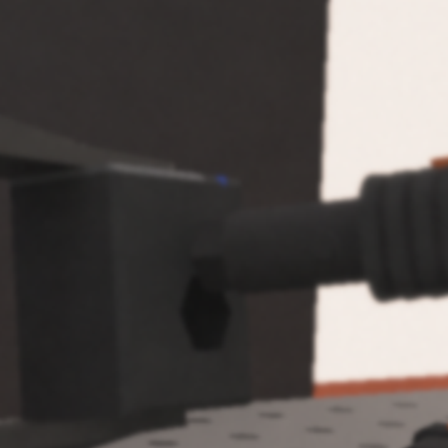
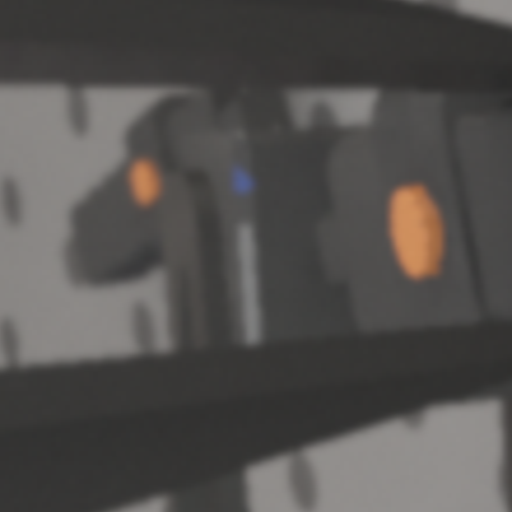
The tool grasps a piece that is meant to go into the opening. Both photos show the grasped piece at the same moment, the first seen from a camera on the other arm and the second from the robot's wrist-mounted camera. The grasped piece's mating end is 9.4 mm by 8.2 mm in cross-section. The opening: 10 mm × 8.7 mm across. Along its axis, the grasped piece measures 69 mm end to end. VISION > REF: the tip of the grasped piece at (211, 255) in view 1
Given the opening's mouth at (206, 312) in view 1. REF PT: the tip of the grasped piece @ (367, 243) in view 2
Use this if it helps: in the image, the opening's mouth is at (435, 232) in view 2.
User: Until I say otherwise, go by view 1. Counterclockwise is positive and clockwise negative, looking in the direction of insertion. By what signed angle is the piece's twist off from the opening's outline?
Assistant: +6°
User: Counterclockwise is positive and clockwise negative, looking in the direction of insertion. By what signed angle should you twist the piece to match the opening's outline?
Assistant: -6°
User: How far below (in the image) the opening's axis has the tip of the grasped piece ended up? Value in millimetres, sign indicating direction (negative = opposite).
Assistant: -6.5
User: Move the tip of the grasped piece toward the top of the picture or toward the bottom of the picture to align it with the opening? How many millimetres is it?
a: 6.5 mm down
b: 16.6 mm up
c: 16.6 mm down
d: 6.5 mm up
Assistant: a
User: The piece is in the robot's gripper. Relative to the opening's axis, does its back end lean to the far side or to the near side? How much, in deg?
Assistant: 5° to the far side
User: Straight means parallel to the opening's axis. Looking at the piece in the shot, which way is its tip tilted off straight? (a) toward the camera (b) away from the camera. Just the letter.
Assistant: a
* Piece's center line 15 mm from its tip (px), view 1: (328, 243)
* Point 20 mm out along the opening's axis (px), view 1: (354, 301)
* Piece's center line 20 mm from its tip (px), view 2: (454, 226)
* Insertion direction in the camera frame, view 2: [-0.46, -0.04, 0.89]
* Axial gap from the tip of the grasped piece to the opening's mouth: 1.5 mm
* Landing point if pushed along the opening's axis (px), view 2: (360, 243)
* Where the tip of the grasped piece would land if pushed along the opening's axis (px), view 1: (201, 256)
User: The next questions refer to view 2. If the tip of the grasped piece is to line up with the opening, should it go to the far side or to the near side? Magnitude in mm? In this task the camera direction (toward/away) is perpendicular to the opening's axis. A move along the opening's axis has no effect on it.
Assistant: 6.4 mm to the far side
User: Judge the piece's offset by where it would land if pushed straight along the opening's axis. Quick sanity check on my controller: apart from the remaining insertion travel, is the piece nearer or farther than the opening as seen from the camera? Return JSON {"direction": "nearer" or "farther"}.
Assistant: {"direction": "nearer"}
